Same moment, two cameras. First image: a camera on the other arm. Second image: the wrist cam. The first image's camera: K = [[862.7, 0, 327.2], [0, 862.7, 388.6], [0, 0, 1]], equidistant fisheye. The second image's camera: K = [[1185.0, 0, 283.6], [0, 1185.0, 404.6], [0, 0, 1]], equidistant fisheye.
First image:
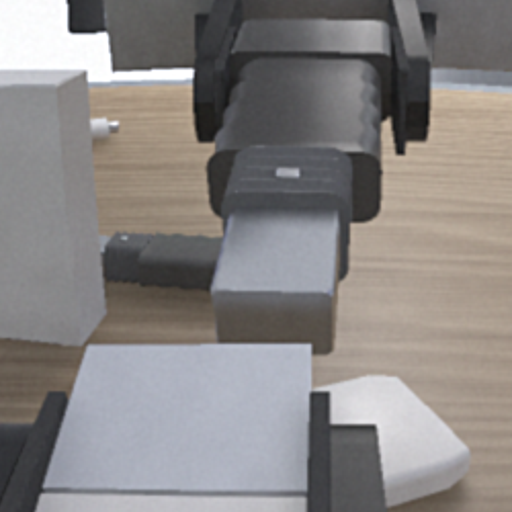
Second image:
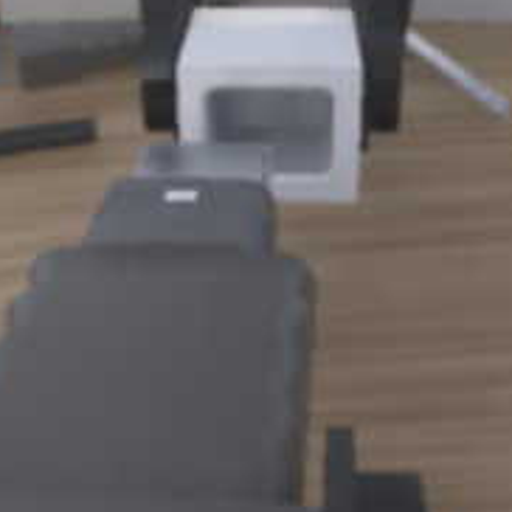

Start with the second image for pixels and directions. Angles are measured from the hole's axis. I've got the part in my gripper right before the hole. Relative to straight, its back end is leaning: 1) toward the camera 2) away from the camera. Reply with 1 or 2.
1
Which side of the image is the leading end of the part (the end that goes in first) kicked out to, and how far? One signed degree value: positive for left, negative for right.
-2.8°
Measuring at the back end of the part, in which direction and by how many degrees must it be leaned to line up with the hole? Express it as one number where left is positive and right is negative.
-2.8°
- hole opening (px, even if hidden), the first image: (205, 411)
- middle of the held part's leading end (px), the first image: (273, 323)
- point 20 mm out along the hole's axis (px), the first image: (225, 284)
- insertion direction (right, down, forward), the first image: [0.00, 0.66, -0.75]
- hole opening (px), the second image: (269, 134)
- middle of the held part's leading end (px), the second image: (210, 181)
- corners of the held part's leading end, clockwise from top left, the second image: (148, 141), (270, 142), (270, 221), (152, 219)
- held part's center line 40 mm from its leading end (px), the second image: (145, 400)
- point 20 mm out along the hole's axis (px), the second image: (265, 213)
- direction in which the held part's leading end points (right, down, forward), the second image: [0.05, -0.53, 0.85]
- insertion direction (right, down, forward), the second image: [0.01, -0.56, 0.83]
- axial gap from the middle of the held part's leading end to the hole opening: 12.8 mm
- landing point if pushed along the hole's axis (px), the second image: (217, 133)
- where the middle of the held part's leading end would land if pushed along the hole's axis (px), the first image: (266, 411)
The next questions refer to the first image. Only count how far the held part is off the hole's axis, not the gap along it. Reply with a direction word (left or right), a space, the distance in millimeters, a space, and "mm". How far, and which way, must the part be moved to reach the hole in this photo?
left 5.4 mm
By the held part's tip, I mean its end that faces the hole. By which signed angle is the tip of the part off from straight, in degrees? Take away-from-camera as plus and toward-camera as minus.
+2.3°
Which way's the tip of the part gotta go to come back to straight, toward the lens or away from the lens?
Toward
